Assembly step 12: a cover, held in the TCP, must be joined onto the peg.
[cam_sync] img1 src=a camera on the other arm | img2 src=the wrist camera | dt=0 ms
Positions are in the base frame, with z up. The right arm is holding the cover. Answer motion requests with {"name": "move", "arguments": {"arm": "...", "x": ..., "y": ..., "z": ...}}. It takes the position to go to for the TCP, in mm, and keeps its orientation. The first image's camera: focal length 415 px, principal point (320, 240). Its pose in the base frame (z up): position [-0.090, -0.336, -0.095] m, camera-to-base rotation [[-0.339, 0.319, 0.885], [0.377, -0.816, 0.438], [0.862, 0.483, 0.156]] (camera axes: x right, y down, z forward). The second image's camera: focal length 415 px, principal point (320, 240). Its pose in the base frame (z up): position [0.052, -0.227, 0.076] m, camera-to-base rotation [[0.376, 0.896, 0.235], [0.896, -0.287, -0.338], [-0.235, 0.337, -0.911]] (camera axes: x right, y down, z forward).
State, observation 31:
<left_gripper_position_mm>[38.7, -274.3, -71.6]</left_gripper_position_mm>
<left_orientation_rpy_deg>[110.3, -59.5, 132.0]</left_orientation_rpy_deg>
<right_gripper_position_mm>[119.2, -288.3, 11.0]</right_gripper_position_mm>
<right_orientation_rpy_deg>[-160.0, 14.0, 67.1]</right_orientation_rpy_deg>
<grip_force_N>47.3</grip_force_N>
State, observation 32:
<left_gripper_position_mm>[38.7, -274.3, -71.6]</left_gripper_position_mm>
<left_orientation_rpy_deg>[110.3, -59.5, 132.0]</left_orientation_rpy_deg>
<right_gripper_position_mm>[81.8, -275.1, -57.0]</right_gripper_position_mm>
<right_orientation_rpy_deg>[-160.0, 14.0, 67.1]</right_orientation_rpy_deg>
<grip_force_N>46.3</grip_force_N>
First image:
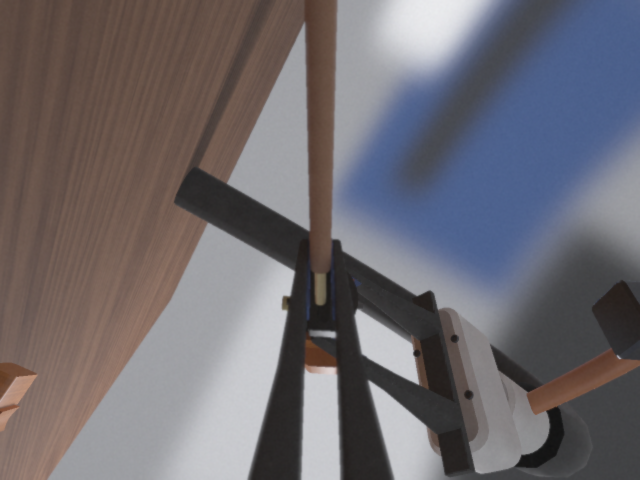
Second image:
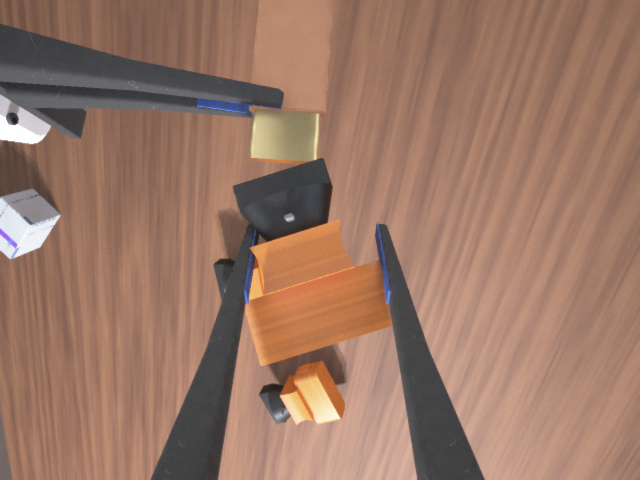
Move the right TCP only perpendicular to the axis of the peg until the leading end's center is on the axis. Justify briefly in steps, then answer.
Now at [81.8, -275.1, -57.0]
Move by [0.8, -0.2, -1.7]
x: 81.8 + 0.8 = 82.6
y: -275.1 - 0.2 = -275.3
z: -57.0 - 1.7 = -58.7
=> {"name": "move", "arguments": {"arm": "right", "x": 82.6, "y": -275.3, "z": -58.7}}
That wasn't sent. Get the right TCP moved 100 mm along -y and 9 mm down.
{"name": "move", "arguments": {"arm": "right", "x": 81.8, "y": -375.1, "z": -66.0}}
